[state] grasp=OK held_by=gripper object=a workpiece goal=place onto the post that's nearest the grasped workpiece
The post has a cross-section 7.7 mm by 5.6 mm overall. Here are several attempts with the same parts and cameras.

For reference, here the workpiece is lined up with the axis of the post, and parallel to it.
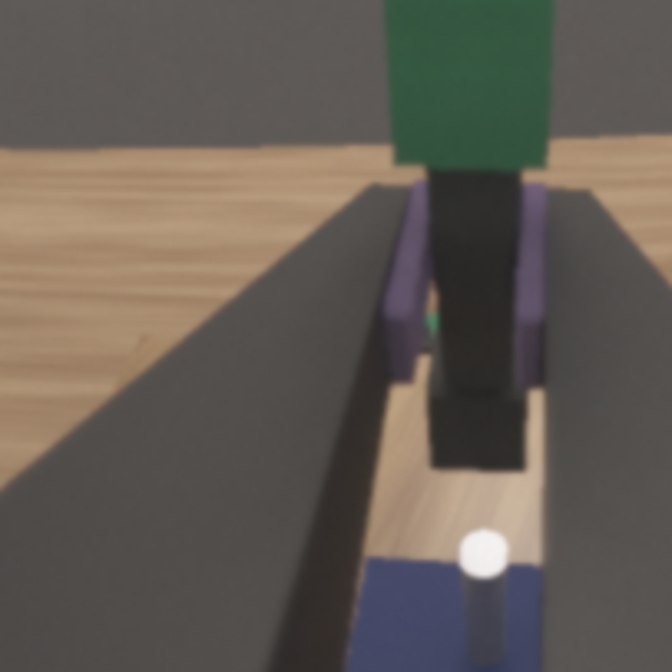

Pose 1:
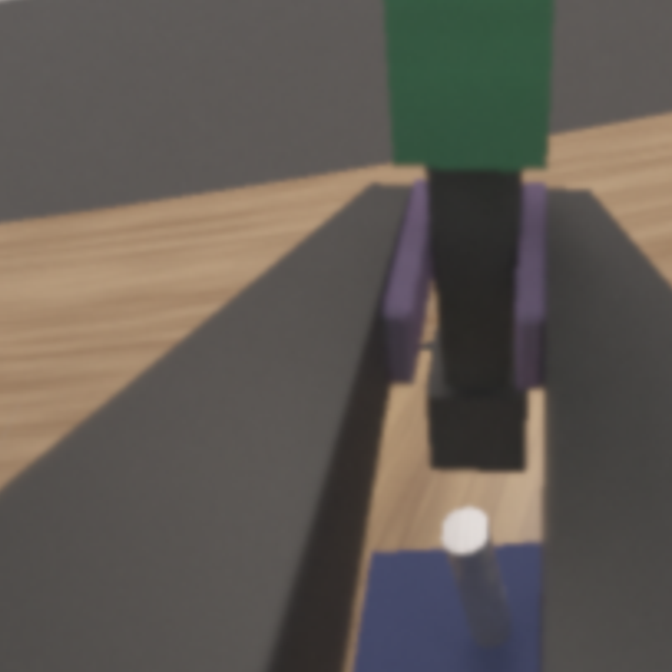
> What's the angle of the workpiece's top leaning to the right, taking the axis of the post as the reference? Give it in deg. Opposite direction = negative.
+8

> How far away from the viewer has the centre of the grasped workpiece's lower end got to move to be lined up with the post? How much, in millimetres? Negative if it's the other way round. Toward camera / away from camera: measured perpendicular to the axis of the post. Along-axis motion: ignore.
+1.5

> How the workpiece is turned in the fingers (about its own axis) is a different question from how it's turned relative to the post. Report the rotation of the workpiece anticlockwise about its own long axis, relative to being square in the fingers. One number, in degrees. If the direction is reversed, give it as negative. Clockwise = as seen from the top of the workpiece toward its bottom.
0

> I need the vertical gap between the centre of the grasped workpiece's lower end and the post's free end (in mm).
16.7 mm
